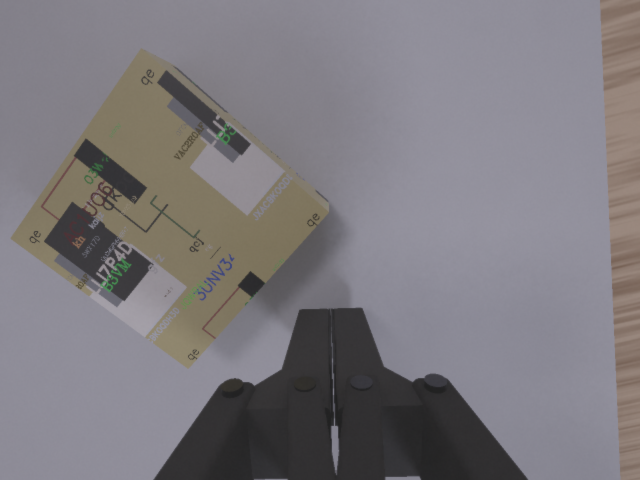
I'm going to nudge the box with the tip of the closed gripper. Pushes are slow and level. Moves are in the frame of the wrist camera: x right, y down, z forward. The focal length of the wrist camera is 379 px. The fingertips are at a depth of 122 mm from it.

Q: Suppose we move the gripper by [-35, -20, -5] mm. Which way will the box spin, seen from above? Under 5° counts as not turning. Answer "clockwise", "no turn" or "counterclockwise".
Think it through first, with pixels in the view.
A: The push goes from [331, 333] to [219, 270].
In the view, it goes mostly left.
The center of mass is at [181, 218].
The push's line passes below the center of mass.
Pushing left, below the center of mass, turns it clockwise.
Answer: clockwise

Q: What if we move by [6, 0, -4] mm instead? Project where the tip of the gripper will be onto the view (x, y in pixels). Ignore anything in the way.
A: [351, 336]

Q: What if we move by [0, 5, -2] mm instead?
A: [331, 351]

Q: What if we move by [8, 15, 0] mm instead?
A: [357, 378]
